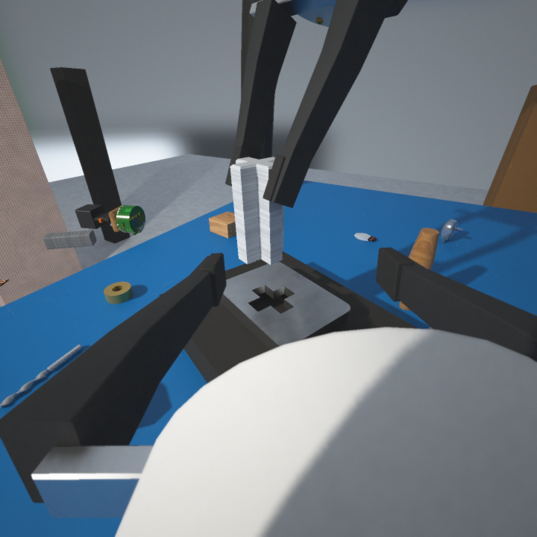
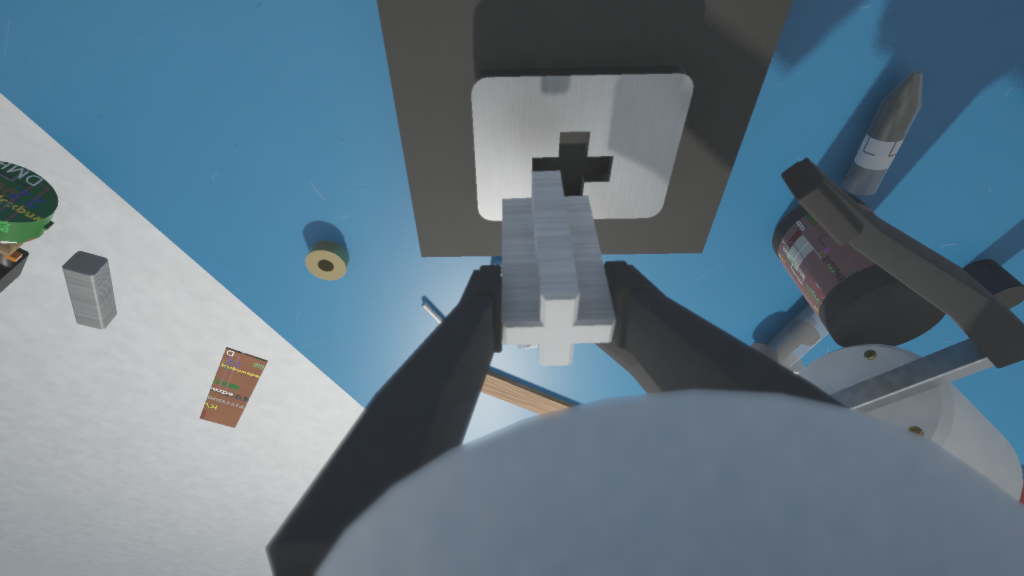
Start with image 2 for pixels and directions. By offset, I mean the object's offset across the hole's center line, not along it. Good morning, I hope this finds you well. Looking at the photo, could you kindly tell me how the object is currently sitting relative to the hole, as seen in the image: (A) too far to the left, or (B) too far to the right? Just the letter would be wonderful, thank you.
A

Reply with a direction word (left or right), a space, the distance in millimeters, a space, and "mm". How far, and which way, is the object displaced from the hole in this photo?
left 14 mm

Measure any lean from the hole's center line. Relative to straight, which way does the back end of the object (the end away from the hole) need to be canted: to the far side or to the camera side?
Camera side

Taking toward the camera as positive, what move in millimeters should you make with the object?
-4 mm

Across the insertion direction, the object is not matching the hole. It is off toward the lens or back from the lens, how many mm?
Toward the lens, 4 mm.

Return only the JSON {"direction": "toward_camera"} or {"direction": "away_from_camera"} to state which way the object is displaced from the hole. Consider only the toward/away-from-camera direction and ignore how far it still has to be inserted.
{"direction": "toward_camera"}
